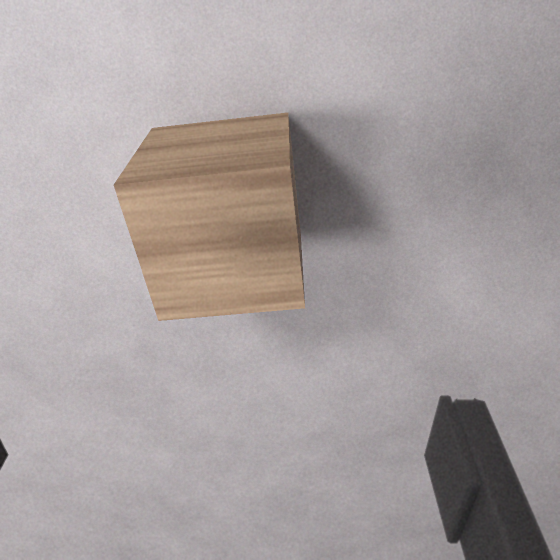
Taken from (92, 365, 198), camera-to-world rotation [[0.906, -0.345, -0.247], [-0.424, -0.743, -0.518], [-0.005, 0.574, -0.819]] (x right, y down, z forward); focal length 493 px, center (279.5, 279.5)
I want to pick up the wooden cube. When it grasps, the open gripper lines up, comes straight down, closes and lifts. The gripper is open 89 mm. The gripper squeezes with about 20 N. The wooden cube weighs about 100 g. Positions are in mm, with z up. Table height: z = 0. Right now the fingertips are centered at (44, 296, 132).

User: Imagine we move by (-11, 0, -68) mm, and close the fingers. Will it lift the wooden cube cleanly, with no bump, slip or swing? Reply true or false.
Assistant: false
